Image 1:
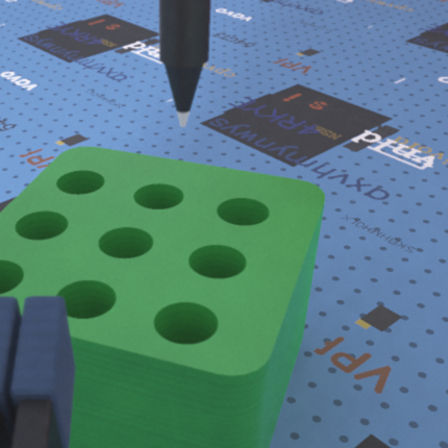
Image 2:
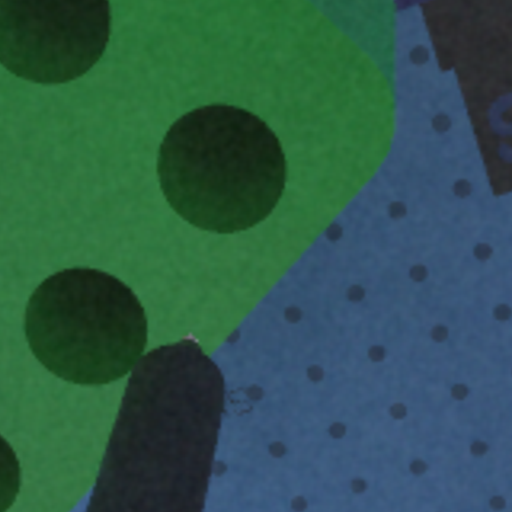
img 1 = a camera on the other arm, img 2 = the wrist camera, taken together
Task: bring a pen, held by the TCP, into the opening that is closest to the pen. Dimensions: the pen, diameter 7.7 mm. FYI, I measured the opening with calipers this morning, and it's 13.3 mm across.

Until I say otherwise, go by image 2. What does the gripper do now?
It's lined up and straight, so guide it straight in.
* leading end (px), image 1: (183, 126)
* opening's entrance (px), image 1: (185, 322)
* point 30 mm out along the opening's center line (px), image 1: (188, 196)
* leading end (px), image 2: (190, 339)
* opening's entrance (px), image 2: (221, 169)
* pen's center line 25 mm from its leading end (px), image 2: (158, 463)
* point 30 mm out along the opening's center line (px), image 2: (195, 263)
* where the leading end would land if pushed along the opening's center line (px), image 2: (230, 186)
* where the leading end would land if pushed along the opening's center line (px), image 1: (179, 327)
